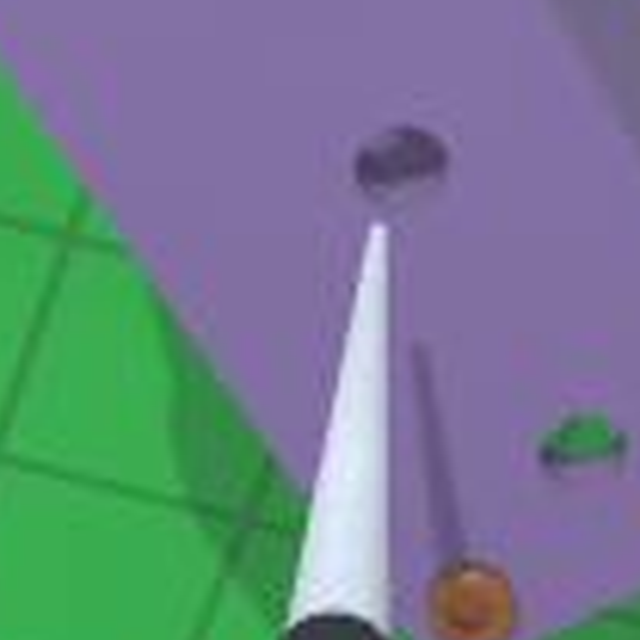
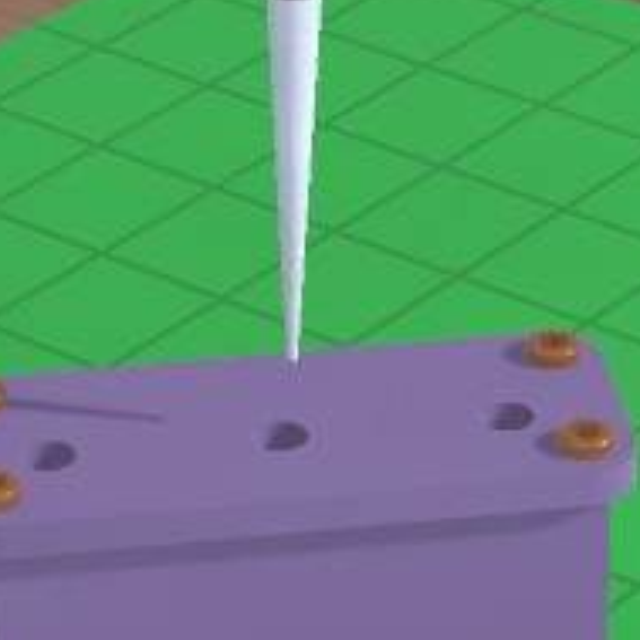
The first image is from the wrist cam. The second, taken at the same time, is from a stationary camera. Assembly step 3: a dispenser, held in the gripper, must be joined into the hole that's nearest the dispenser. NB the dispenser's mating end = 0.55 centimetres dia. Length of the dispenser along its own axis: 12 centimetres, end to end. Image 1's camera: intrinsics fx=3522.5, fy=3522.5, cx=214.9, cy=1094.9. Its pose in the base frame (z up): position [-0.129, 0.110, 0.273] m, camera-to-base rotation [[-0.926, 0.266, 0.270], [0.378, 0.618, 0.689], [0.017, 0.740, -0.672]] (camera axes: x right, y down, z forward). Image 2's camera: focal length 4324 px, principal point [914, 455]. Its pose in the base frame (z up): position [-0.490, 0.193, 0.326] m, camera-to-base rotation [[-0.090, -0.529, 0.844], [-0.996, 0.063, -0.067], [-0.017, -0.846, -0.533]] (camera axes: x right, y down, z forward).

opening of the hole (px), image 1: [402, 169]
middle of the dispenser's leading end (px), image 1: [378, 231]
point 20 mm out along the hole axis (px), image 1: [407, 345]
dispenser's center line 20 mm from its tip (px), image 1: [359, 417]
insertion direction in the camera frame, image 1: [0.02, -0.70, 0.72]
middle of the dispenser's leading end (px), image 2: [291, 358]
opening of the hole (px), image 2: [280, 435]
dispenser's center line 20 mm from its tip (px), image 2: [293, 185]
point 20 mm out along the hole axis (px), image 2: [275, 270]
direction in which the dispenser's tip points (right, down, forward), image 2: [-0.07, 0.88, 0.46]
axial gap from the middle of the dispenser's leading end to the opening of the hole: 8.8 mm
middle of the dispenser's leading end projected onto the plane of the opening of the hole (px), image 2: [293, 430]
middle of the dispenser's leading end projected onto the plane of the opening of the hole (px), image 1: [376, 157]
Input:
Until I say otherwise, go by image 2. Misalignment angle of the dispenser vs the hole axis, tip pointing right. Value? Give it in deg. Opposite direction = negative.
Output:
-2
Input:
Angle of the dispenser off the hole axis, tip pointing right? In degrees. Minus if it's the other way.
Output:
-2
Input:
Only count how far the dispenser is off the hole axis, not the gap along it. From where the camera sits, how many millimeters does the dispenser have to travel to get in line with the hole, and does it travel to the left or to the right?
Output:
1.4 mm, to the left
